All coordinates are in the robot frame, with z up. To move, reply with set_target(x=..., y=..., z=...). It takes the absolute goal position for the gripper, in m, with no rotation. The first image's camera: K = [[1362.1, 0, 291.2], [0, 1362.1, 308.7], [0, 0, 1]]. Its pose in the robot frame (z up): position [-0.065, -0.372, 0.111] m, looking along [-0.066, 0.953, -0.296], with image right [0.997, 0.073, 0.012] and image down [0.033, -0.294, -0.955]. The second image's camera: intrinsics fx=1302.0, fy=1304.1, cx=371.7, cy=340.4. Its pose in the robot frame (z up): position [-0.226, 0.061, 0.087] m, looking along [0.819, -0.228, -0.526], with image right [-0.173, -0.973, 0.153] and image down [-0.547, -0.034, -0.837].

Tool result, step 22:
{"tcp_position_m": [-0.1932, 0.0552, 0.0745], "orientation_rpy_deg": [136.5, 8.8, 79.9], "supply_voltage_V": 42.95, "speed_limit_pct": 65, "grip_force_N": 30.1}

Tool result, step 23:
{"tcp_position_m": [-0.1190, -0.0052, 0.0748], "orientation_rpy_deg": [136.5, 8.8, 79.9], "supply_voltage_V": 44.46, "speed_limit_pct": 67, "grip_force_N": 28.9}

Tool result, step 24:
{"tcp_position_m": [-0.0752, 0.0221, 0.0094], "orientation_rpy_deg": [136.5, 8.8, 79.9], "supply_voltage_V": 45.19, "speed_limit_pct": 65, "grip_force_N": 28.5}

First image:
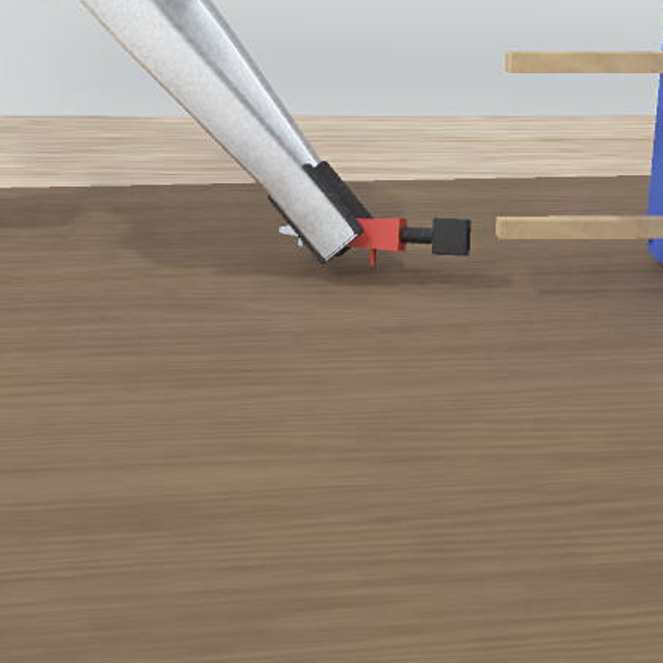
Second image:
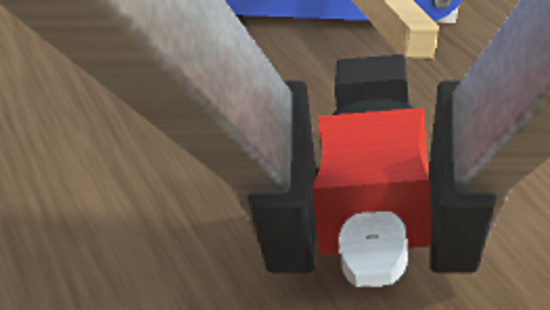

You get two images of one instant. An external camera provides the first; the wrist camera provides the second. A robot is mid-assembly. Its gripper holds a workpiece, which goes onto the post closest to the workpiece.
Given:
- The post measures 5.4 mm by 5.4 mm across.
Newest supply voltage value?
45.19 V
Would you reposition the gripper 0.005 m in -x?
set_target(x=-0.0802, y=0.0221, z=0.0094)
